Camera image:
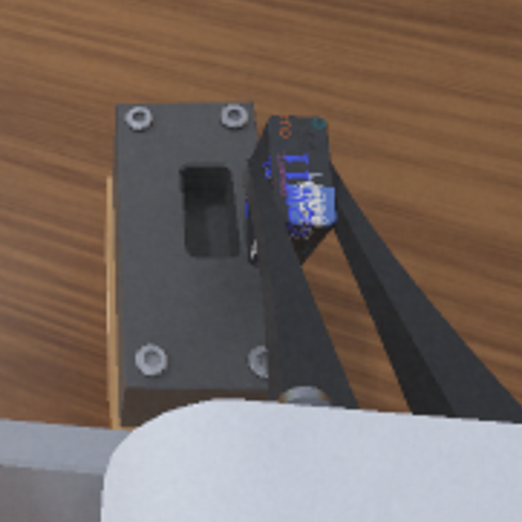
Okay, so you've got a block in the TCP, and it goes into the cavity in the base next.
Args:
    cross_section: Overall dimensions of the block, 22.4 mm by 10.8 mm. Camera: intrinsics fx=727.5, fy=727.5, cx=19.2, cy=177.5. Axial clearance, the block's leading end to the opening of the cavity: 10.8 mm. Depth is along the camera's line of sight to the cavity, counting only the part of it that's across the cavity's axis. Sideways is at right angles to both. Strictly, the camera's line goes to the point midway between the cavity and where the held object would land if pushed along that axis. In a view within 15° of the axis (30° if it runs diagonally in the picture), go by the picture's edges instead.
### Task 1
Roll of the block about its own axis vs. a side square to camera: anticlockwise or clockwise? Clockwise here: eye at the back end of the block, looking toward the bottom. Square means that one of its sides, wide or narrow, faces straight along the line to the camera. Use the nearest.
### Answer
Anticlockwise
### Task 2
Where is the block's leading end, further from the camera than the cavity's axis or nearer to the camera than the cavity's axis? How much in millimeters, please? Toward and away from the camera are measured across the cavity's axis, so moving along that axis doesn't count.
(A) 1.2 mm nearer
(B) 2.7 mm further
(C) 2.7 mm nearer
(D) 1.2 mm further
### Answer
C
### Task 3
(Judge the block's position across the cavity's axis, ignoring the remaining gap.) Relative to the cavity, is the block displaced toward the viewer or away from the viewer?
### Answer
Toward the viewer
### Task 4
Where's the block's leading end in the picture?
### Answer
[271, 217]
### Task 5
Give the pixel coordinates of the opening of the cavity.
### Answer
[211, 209]
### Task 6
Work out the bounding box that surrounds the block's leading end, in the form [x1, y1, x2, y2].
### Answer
[243, 168, 302, 269]
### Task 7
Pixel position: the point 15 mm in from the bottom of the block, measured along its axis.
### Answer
[290, 186]
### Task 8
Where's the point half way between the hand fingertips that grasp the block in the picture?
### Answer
[285, 169]
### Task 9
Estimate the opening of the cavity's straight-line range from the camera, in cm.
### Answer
17.3 cm
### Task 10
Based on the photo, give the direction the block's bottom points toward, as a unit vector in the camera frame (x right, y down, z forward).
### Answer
[0.07, 0.45, 0.89]
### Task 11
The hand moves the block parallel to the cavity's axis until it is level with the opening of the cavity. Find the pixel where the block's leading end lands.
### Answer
[261, 239]
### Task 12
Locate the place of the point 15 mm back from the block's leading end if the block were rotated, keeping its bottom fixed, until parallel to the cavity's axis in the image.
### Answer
[288, 182]
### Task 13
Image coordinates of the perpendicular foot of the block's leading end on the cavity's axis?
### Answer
[218, 186]
